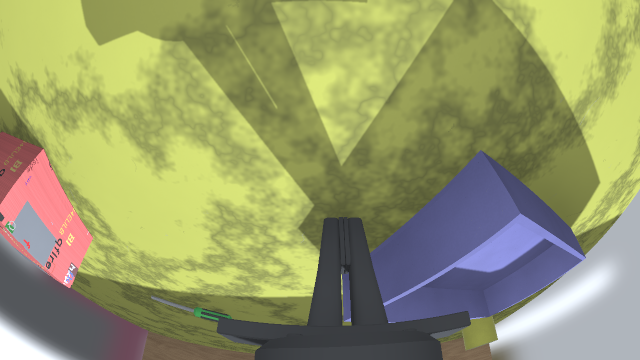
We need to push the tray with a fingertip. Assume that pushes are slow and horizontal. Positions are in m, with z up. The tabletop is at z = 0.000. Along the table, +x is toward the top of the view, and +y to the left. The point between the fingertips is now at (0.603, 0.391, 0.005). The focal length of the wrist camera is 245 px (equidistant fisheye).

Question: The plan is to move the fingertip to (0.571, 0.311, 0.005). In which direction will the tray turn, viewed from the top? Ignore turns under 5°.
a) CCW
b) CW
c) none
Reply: c

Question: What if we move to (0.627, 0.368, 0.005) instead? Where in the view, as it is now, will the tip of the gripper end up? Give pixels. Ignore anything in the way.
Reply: (402, 186)

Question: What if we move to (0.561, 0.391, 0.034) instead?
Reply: (338, 309)

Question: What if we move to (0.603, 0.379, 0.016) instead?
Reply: (371, 243)

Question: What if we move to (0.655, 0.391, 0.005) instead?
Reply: (352, 121)

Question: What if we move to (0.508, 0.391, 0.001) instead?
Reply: (333, 289)

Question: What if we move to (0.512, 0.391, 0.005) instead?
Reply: (333, 291)
